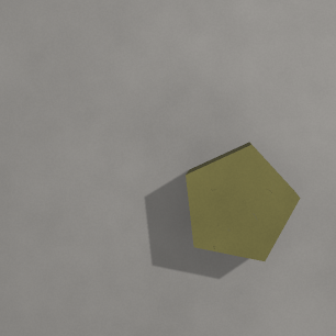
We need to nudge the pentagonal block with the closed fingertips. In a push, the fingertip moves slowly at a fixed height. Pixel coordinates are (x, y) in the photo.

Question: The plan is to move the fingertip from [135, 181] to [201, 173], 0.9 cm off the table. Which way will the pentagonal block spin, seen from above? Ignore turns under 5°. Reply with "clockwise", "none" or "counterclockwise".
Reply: clockwise
